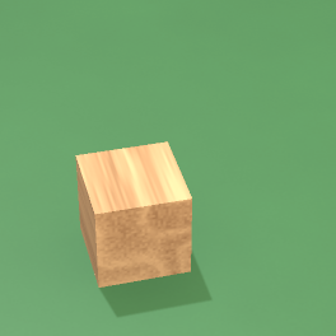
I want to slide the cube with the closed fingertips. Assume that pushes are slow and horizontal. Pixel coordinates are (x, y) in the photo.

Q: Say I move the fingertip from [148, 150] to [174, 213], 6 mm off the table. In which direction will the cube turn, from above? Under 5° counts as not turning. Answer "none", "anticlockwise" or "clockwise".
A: clockwise

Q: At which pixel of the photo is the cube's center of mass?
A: [133, 213]

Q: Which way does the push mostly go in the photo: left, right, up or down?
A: down
